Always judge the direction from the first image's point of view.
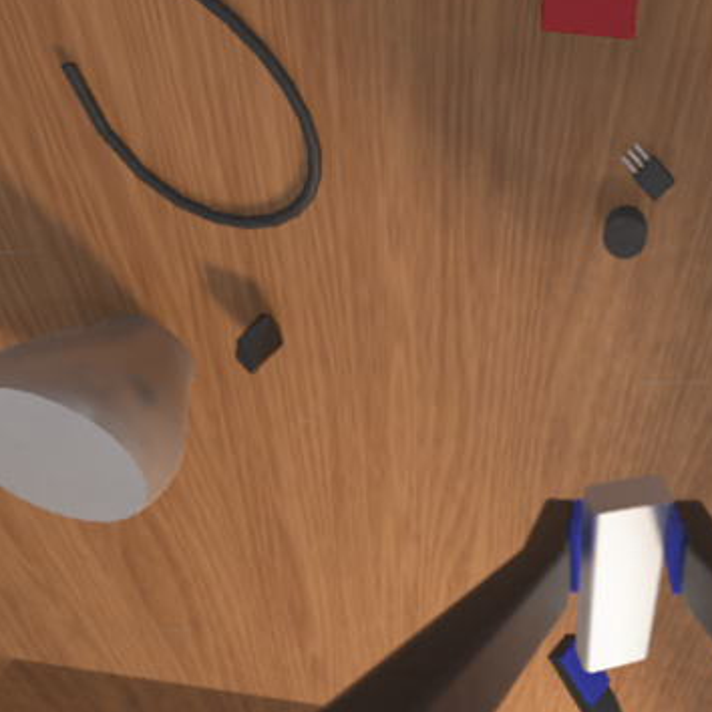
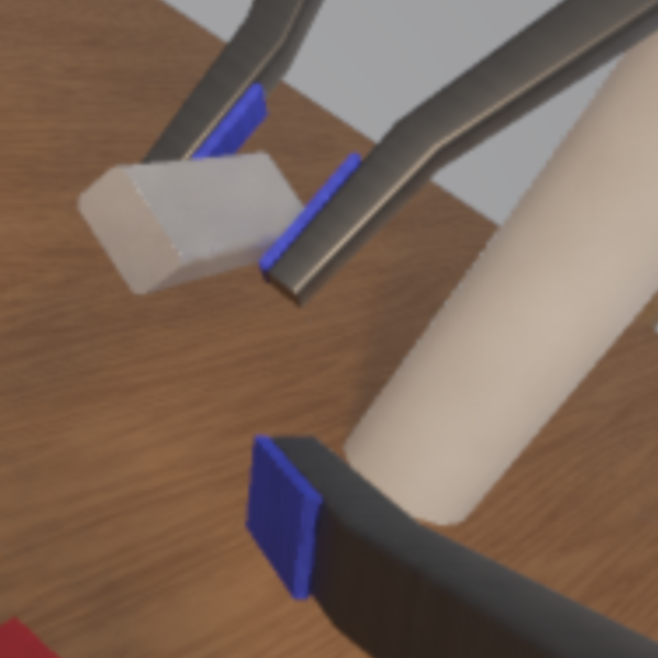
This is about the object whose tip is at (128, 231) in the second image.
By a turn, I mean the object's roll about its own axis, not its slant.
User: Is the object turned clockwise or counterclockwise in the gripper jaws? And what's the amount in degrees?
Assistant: 18° counterclockwise
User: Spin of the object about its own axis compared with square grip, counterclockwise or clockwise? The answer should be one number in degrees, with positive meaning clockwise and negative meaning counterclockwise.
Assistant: -18
